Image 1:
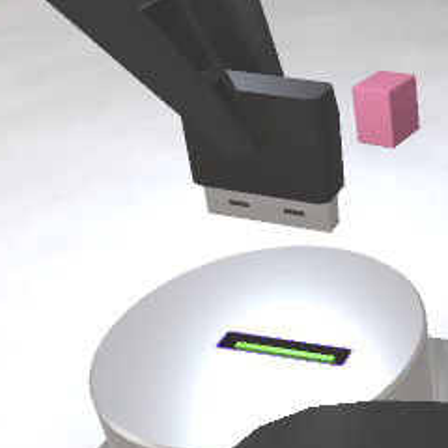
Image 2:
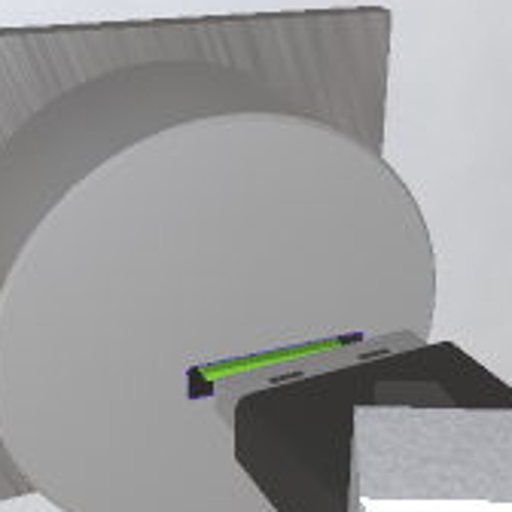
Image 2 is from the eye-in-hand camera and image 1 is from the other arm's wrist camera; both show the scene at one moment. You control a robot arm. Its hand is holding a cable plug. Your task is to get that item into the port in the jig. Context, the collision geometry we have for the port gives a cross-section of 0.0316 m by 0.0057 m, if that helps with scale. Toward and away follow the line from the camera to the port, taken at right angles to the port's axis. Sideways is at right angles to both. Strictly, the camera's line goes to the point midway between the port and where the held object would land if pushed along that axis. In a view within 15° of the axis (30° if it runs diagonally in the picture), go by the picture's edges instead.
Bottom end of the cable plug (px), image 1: (273, 218)
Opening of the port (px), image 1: (283, 348)
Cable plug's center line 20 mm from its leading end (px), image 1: (263, 139)
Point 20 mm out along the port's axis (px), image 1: (268, 276)
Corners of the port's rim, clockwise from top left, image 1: (228, 331), (351, 349), (342, 366), (216, 346)
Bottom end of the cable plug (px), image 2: (315, 367)
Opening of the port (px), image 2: (278, 364)
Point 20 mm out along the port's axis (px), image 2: (331, 427)
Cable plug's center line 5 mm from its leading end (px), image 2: (333, 384)
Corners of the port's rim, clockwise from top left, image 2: (188, 369), (361, 332), (359, 360), (189, 398)
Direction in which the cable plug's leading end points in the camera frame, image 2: [-0.50, -0.42, 0.76]
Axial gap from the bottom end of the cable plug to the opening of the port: 0.0253 m
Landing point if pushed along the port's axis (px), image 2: (246, 290)
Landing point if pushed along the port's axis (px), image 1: (290, 306)

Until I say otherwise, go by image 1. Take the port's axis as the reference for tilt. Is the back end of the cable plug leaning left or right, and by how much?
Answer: Right, 2.9°

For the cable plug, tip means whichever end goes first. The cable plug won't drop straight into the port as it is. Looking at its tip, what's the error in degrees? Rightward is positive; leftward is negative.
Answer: -2.9°

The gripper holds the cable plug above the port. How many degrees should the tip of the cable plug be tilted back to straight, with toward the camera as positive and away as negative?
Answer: +2.0°

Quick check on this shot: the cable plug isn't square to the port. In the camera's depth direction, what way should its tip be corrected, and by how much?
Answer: Toward the camera, 2.0°

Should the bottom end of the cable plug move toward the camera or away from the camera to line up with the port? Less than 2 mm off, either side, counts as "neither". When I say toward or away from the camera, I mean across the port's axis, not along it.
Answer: Toward

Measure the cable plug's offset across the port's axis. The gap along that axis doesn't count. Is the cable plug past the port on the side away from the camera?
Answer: Yes
